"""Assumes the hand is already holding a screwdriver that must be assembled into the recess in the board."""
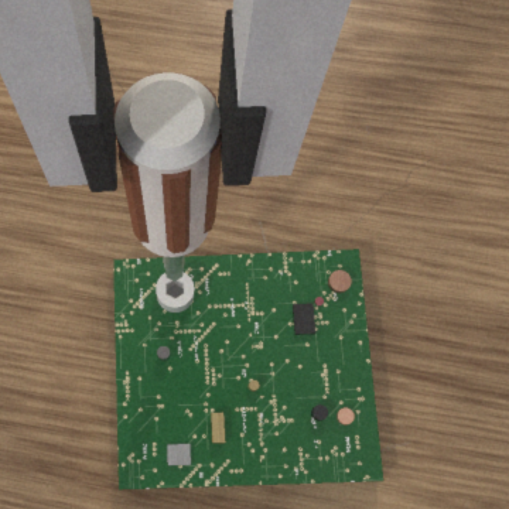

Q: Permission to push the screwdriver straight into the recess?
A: Yes. It's lined up and straight, so push it straight in.
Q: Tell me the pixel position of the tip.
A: (174, 272)
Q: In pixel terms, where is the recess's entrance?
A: (175, 288)
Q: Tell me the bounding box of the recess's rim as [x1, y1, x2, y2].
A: [166, 279, 183, 297]
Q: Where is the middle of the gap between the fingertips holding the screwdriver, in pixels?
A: (168, 143)
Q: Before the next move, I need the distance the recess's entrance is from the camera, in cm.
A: 28.6 cm
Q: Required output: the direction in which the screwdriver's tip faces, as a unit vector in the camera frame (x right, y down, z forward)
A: [0.05, 0.27, 0.96]
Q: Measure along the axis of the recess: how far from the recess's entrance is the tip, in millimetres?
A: Can't tell exactly when looking along the axis: probably 13 to 43 mm. A side view would help.
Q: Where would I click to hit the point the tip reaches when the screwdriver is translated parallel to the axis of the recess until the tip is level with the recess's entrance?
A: (175, 288)
